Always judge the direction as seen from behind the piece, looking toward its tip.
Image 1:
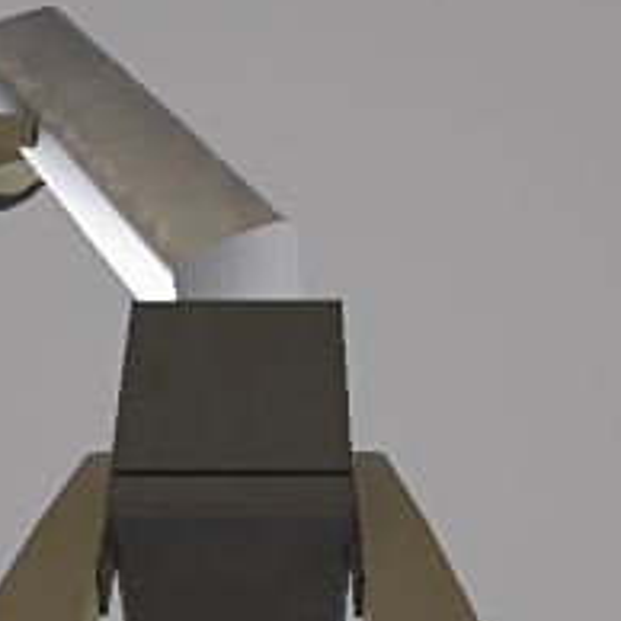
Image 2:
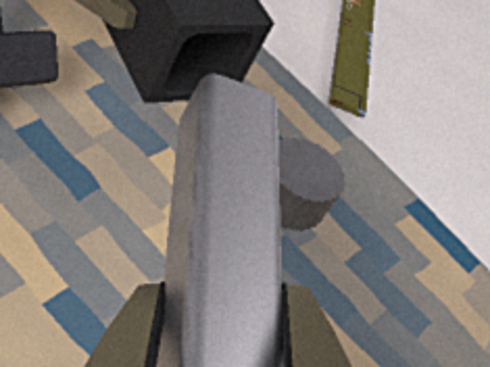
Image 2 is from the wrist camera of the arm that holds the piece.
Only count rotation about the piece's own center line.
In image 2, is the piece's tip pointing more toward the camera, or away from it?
Away

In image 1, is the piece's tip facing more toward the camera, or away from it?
Toward

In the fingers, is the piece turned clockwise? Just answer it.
Yes

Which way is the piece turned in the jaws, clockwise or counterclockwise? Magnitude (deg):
24.7° clockwise
